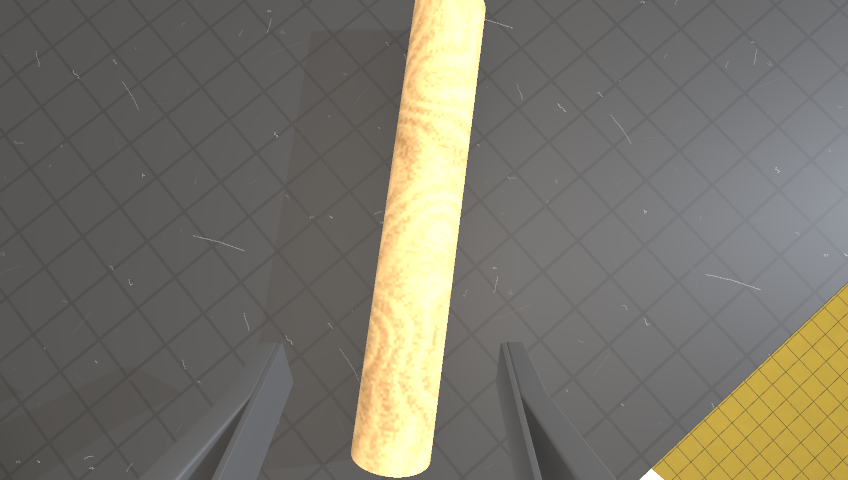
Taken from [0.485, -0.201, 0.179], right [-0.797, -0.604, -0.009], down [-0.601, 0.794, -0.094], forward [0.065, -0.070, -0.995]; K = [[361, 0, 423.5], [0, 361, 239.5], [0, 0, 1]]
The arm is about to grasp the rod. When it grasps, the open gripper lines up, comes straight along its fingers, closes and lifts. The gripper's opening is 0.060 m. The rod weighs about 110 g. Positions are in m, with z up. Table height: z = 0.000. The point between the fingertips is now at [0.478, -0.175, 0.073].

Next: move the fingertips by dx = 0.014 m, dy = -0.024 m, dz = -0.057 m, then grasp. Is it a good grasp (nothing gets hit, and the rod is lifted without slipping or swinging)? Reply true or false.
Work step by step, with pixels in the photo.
Open fingertips: [346, 270] and [480, 269]
Their height above the table: 0.016 m
Way in: clear.
The fingers overlap it by 0.027 m from their tips.
Width at the pads: 0.035 m
Once gripped, the pads press on it about 10° from head-on.
Weight: about 110 g
Center of mass: [422, 219]
The pads can hold that.
Answer: true
